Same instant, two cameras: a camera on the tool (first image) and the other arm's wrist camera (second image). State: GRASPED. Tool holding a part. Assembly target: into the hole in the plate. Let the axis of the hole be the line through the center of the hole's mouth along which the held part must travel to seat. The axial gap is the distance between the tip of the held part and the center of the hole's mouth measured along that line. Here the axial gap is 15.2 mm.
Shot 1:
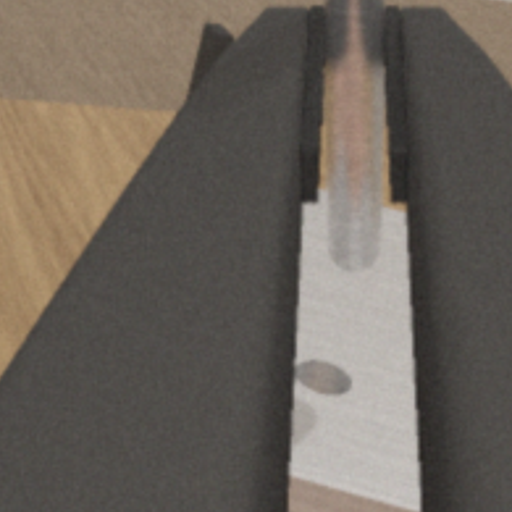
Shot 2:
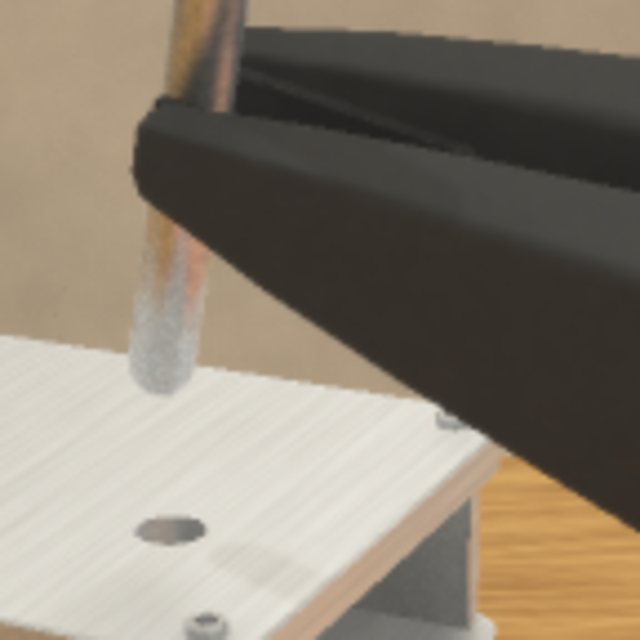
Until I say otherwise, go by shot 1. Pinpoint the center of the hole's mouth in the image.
[323, 377]
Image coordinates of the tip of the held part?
[354, 265]
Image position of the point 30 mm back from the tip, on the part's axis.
[354, 56]
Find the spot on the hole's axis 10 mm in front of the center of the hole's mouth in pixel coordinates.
[343, 306]
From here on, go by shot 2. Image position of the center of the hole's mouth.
[171, 530]
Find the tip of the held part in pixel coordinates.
[158, 388]
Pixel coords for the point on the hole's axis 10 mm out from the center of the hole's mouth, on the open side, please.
[167, 438]
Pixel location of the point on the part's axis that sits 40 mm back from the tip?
[205, 37]
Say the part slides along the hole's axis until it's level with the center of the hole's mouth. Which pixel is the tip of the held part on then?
[164, 529]
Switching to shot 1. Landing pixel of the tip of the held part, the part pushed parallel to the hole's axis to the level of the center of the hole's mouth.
[323, 374]
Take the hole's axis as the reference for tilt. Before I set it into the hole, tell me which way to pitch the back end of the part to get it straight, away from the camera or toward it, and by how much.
Away from the camera by 18°
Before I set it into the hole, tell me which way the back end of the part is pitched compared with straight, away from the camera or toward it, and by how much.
Toward the camera by 18°
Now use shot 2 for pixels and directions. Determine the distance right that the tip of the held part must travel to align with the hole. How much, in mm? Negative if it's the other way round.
0.7
